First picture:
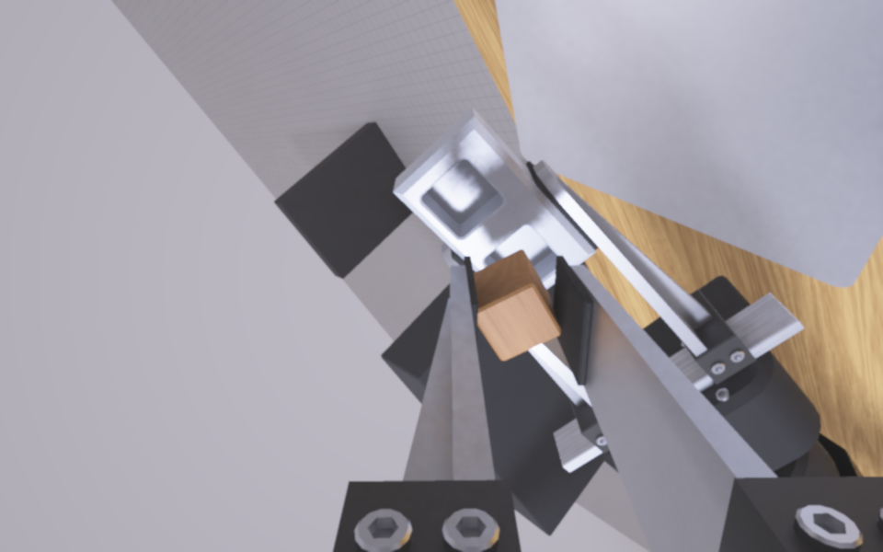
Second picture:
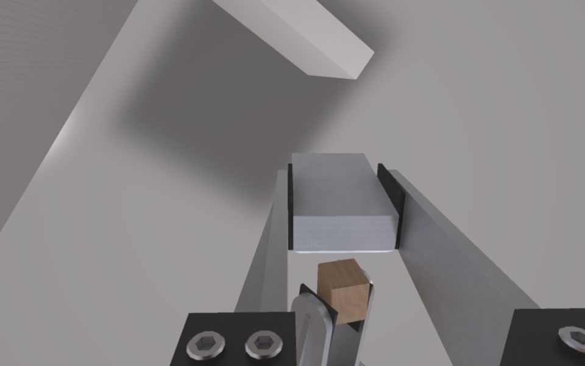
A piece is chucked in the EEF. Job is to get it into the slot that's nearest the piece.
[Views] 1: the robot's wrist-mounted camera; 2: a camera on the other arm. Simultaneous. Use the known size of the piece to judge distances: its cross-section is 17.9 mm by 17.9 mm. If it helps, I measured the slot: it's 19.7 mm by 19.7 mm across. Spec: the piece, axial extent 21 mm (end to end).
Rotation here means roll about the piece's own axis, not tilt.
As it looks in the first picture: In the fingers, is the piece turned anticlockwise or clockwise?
Anticlockwise
